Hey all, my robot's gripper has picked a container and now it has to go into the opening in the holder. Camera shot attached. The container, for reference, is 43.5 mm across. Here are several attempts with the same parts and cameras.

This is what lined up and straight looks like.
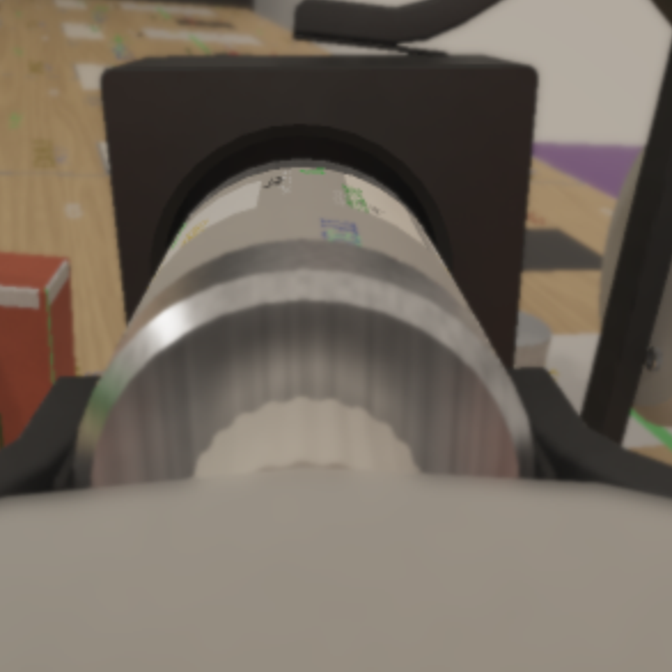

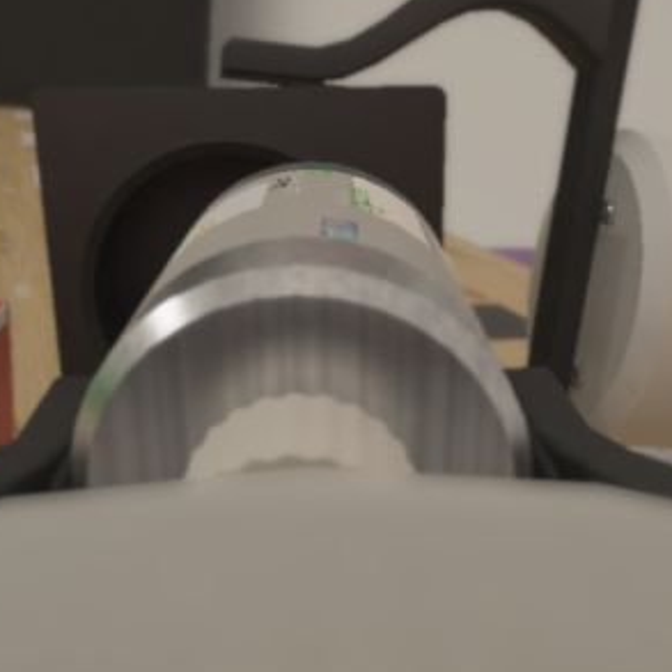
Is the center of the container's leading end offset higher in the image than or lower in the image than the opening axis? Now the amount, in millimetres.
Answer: 1 mm higher
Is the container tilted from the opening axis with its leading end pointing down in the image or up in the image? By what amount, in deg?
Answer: 6.2 deg up
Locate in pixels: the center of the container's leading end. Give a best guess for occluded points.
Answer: (312, 299)
